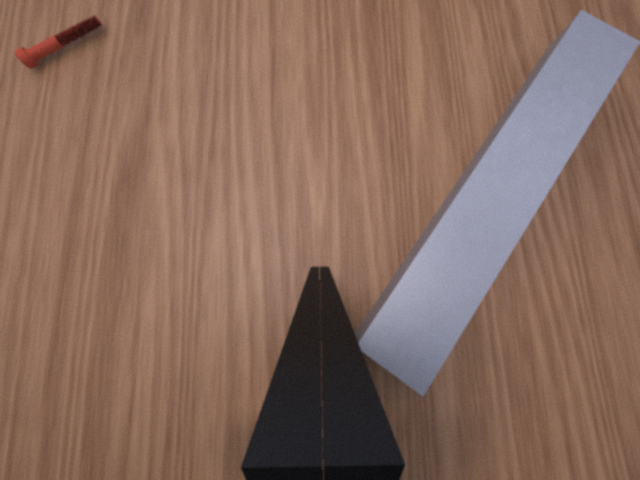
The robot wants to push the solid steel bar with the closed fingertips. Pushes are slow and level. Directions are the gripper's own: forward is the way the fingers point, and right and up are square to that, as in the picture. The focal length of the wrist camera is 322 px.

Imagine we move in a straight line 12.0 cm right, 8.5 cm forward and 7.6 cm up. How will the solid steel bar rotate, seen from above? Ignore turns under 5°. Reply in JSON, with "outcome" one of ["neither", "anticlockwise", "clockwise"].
{"outcome": "neither"}

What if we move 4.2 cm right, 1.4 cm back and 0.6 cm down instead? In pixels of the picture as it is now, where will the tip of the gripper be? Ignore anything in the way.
[423, 303]
